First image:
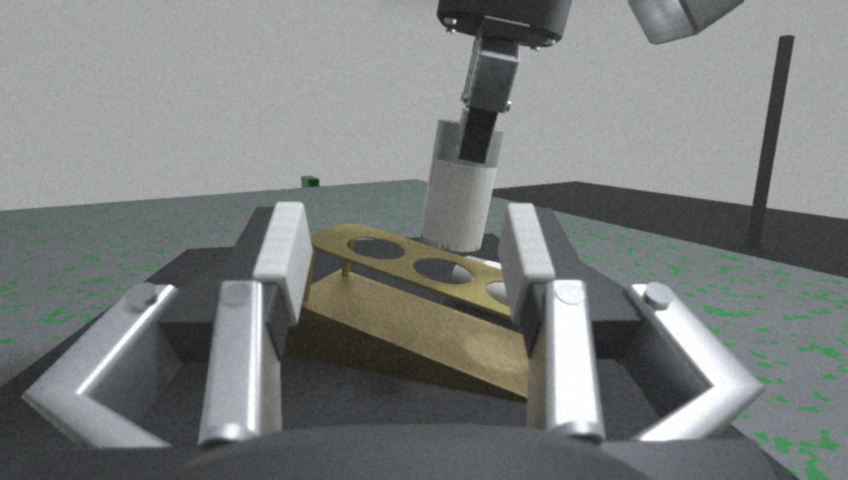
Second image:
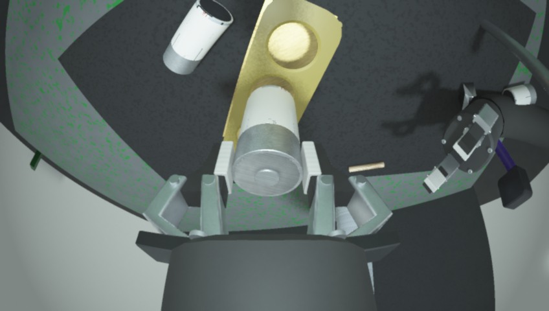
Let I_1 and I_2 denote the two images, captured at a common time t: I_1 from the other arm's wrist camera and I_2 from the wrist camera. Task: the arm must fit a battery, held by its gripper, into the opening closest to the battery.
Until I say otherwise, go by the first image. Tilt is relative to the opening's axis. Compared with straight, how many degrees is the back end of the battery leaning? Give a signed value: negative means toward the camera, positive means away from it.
+2°
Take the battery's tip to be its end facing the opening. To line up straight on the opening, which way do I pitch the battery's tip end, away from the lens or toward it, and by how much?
Away from the lens, 2°
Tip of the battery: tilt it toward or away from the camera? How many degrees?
Away, 2°
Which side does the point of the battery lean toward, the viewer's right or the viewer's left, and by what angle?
The viewer's right, 2°
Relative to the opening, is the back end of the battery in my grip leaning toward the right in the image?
No
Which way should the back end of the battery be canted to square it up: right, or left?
It should be canted right.
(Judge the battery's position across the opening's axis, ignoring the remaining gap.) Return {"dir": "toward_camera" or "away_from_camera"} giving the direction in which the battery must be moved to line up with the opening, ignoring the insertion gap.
{"dir": "toward_camera"}
